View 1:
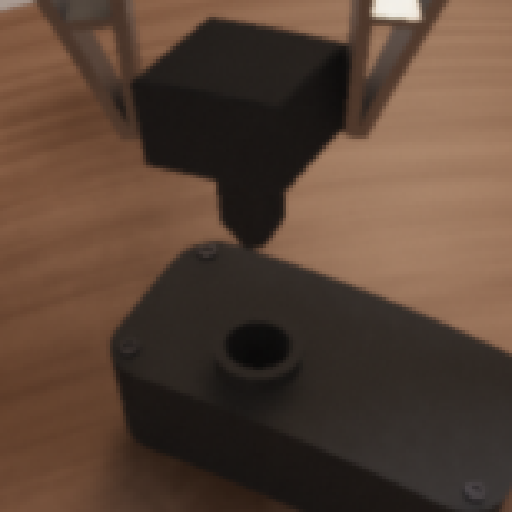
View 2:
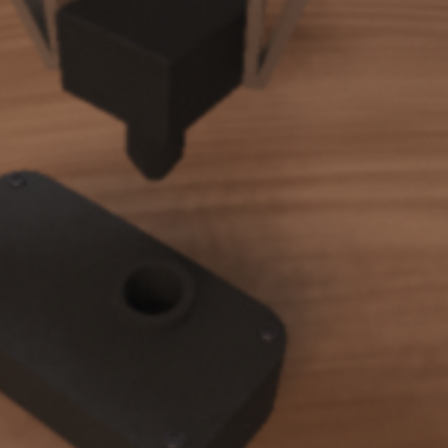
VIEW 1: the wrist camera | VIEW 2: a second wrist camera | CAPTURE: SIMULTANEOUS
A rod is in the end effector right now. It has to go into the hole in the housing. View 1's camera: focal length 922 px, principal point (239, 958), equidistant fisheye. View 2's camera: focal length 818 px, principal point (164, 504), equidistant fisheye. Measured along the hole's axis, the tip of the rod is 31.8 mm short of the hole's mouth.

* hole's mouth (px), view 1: (258, 345)
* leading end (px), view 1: (254, 241)
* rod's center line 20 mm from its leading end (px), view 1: (247, 149)
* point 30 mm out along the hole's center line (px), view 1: (258, 236)
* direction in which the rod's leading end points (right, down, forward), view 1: [0.06, 0.04, 1.00]
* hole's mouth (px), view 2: (153, 290)
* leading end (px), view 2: (154, 172)
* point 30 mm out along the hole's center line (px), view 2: (147, 191)
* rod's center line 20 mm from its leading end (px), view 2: (156, 88)
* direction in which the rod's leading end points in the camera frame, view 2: [-0.02, 0.33, 0.94]
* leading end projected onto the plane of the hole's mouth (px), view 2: (159, 279)
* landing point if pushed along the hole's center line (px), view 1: (254, 356)
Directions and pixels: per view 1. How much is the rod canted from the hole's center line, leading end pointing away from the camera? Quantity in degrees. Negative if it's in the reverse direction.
-1
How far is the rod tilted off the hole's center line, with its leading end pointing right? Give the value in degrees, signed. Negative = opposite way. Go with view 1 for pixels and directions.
3
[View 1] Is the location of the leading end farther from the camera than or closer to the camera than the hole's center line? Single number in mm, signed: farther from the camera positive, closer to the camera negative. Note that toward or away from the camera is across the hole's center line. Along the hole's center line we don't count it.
-3
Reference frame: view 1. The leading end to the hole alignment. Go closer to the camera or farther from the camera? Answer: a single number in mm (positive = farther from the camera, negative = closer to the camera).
3
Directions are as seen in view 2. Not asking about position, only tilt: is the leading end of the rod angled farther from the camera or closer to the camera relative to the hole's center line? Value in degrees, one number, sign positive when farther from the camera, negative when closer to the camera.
2
